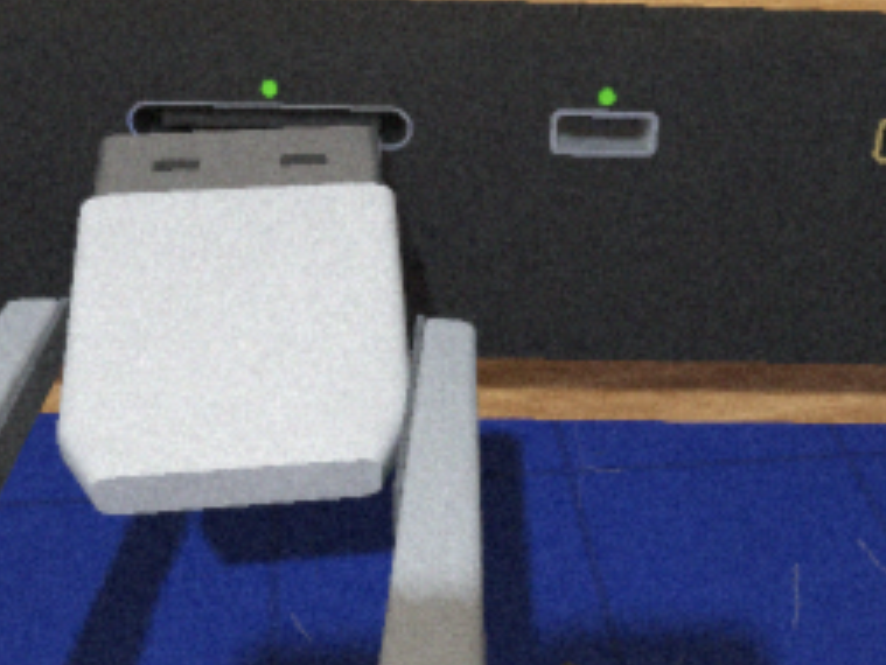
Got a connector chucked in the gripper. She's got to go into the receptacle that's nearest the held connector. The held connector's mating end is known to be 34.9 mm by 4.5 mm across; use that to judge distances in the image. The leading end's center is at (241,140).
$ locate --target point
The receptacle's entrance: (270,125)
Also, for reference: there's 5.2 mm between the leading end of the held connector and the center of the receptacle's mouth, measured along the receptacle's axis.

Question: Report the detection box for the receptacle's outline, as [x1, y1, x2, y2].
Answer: [133, 103, 405, 146]
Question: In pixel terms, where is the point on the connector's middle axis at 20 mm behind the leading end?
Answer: (240,268)
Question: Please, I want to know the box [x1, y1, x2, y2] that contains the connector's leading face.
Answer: [100, 123, 376, 158]
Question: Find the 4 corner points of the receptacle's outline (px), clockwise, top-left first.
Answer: (133,103), (405,110), (404,146), (136,139)
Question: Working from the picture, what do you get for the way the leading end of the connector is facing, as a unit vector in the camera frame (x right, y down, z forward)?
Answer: [-0.13, -0.72, 0.68]
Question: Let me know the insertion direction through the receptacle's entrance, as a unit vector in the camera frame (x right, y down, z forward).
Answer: [-0.04, -0.43, 0.90]
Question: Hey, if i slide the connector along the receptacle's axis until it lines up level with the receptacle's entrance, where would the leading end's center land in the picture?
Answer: (246,122)
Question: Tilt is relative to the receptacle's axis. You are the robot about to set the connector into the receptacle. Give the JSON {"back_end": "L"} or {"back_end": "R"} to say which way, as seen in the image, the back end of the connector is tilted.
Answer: {"back_end": "R"}
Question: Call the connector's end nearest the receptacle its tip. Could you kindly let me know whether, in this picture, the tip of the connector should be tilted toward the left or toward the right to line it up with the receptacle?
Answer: The tip should be tilted toward the right.
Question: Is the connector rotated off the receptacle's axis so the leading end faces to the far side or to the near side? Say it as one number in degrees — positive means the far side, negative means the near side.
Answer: -18
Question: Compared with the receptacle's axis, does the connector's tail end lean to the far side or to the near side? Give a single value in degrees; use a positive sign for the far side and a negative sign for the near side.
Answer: 18
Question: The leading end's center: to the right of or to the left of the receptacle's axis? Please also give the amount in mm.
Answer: 3 mm left
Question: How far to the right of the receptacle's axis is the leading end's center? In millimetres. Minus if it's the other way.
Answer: -3
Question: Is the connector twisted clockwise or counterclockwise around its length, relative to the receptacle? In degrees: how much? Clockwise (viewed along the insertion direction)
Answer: 0°
